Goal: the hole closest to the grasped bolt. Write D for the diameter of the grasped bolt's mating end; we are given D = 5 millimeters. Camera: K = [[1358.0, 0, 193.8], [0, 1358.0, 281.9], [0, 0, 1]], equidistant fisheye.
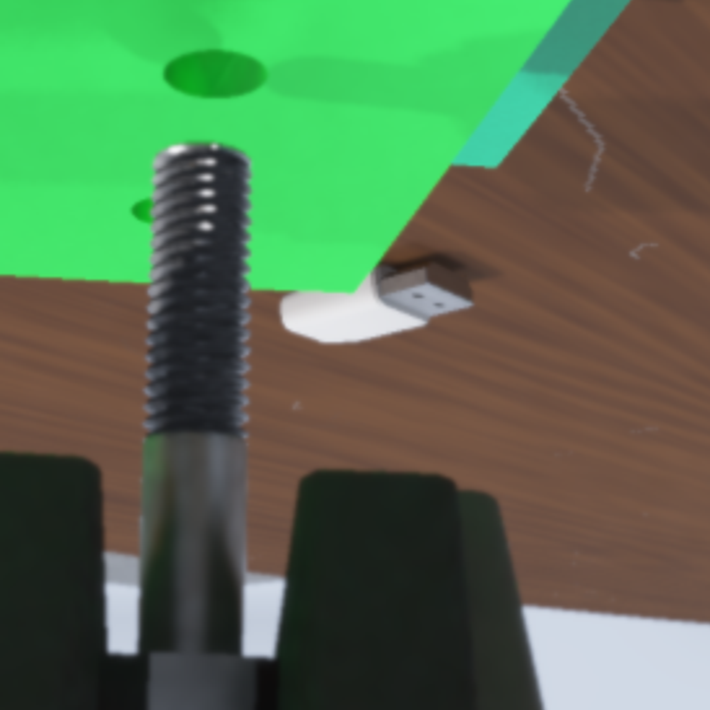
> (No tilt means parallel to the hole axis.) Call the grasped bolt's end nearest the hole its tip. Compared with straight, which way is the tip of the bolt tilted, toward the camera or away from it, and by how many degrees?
Toward the camera, 3°
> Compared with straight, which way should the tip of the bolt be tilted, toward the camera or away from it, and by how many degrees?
Away from the camera, 3°
